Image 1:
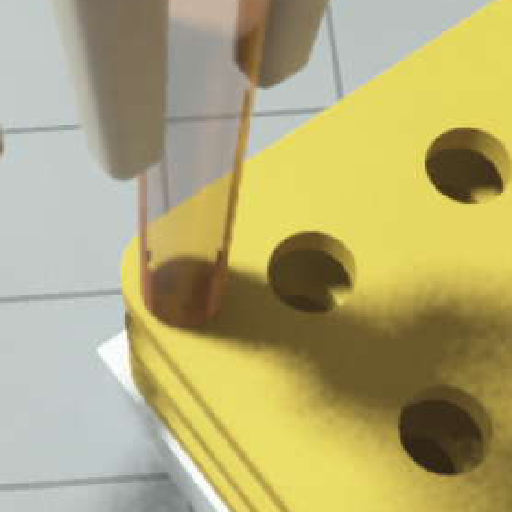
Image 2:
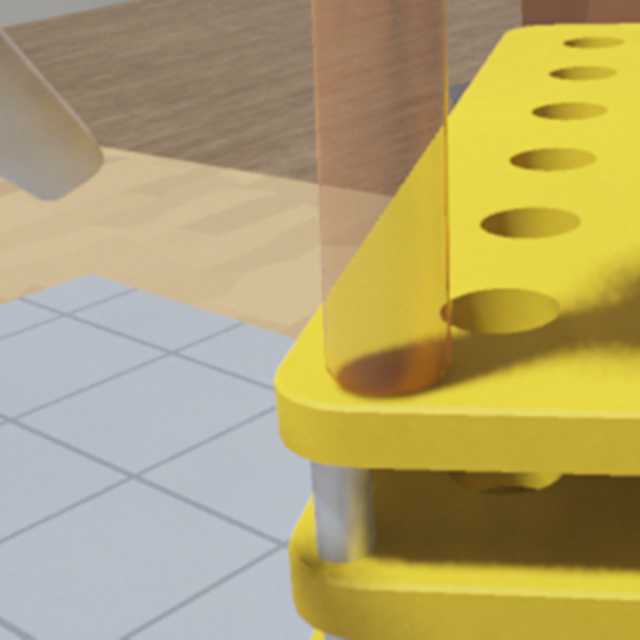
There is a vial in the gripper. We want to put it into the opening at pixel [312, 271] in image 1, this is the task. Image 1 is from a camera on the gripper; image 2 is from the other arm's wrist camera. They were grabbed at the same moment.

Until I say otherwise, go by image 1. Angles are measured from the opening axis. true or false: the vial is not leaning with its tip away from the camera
false
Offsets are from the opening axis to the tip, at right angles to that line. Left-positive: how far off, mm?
15 mm
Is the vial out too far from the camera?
No
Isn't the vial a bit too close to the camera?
Yes
